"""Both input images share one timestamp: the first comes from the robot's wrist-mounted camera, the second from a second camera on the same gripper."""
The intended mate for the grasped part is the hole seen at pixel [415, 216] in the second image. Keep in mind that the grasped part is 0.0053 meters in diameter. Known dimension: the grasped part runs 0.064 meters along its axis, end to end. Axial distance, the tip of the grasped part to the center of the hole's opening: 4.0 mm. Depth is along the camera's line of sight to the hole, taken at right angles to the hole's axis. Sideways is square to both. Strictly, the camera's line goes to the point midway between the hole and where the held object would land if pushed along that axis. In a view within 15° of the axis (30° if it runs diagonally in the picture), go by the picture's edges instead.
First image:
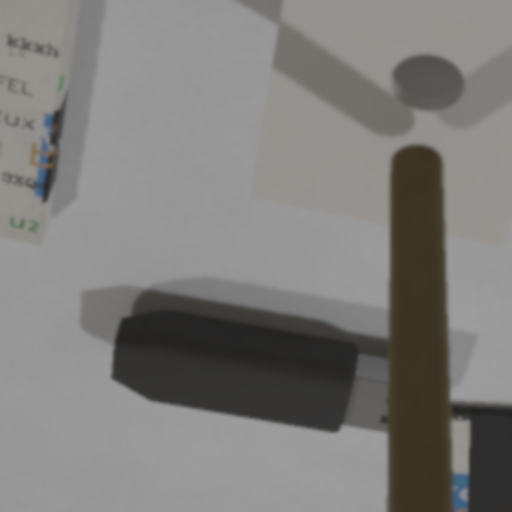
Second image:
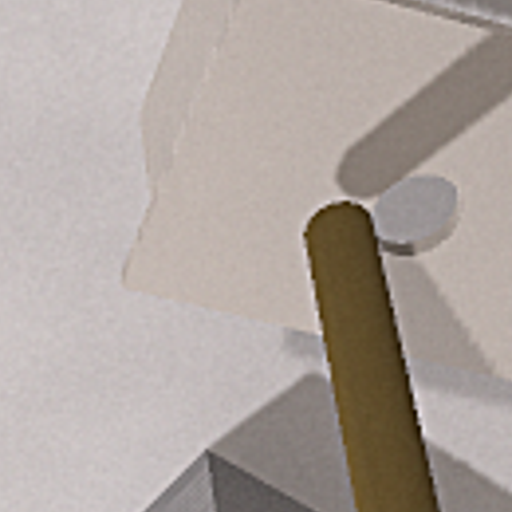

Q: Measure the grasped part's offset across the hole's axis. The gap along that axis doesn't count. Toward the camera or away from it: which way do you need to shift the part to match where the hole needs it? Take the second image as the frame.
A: Away

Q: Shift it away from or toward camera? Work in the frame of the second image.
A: Away

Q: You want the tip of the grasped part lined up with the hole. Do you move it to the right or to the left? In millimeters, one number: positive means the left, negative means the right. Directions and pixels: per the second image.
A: -6

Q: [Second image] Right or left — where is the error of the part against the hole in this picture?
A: Left

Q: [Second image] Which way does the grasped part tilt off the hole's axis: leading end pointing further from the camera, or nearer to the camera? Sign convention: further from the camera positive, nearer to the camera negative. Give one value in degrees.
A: -5

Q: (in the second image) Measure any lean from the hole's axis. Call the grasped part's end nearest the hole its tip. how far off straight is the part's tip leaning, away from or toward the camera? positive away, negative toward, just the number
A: -5°

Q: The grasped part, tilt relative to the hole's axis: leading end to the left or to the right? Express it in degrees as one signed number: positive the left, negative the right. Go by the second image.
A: -2

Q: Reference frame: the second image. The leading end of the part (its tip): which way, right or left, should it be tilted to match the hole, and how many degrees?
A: Left, 2°

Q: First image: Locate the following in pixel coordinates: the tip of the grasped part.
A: (416, 163)

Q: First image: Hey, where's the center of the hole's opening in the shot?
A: (427, 83)

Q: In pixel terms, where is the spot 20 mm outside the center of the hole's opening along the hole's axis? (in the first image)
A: (410, 230)

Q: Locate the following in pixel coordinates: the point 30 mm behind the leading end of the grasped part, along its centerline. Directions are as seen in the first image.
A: (419, 408)

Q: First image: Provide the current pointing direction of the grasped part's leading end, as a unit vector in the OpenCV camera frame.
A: [-0.03, -0.66, 0.75]

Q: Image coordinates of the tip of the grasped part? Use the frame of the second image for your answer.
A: (338, 230)

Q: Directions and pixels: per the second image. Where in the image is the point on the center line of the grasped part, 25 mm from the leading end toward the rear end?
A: (384, 451)

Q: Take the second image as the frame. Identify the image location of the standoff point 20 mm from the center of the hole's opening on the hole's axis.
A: (464, 363)

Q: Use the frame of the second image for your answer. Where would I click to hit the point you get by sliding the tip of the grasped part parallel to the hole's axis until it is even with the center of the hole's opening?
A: (331, 203)

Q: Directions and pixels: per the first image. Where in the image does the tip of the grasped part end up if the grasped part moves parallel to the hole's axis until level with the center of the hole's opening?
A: (419, 136)

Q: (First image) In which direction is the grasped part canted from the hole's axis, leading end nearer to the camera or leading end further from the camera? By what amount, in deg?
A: further, 1°
